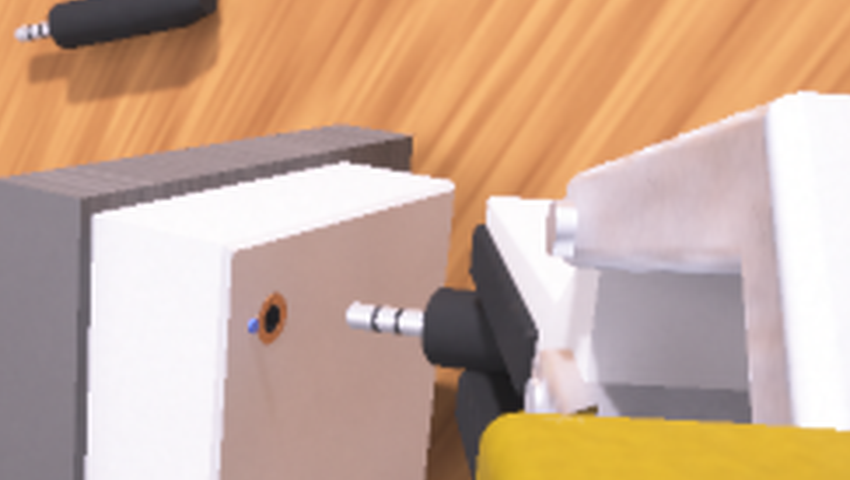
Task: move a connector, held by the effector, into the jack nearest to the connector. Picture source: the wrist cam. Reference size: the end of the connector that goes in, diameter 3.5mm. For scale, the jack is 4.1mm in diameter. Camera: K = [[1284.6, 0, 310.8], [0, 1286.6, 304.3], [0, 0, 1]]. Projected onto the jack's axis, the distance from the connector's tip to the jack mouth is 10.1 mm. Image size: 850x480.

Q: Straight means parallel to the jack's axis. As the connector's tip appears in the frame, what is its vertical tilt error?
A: Tip tilted down
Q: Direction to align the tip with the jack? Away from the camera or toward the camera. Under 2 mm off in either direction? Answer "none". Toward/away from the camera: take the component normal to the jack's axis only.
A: Toward
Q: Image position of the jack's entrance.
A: [271, 318]
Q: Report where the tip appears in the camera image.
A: [351, 315]
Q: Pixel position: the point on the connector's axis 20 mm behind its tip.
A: [481, 331]
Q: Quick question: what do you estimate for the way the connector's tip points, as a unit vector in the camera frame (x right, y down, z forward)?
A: [-0.82, -0.10, 0.56]
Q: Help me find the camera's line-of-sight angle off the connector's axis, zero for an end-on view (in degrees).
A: 58°
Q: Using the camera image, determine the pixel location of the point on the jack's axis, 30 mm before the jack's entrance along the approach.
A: [467, 368]
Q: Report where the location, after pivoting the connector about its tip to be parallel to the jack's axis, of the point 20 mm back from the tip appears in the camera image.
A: [484, 348]
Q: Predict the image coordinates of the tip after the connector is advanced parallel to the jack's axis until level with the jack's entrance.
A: [289, 300]
